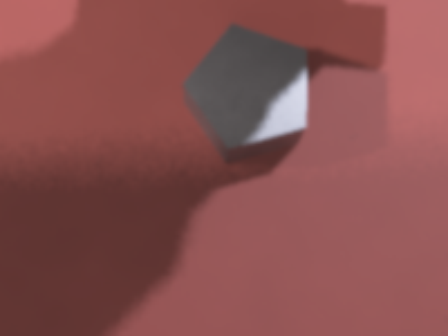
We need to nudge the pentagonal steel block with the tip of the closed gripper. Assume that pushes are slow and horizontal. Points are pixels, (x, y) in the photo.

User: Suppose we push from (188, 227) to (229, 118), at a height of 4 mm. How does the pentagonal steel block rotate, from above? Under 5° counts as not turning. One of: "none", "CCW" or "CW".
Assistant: none
